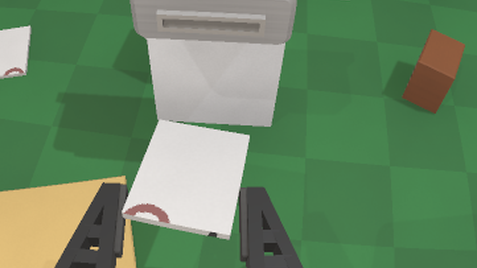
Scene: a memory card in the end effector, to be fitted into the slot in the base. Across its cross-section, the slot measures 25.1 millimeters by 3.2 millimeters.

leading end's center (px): [204, 129]
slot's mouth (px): [210, 25]
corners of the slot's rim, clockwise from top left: [162, 18], [259, 23], [258, 32], [163, 27]
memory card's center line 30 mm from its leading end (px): [177, 219]
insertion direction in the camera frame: [0.09, -0.77, 0.64]
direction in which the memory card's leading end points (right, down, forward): [0.21, -0.59, 0.78]
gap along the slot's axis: 20.1 mm
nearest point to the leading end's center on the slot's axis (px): [204, 85]
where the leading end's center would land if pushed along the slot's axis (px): [209, 71]
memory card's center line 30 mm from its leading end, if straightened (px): [193, 237]
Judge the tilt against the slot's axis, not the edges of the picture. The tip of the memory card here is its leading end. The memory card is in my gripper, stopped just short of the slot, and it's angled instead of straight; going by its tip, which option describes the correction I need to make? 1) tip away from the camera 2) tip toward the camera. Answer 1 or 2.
2
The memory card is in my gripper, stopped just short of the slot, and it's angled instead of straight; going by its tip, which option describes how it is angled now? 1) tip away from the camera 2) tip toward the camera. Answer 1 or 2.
1
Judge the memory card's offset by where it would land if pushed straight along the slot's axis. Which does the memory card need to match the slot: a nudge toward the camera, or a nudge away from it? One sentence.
It needs a nudge toward the camera.
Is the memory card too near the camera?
No
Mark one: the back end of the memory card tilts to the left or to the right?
left
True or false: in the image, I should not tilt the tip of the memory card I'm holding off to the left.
False
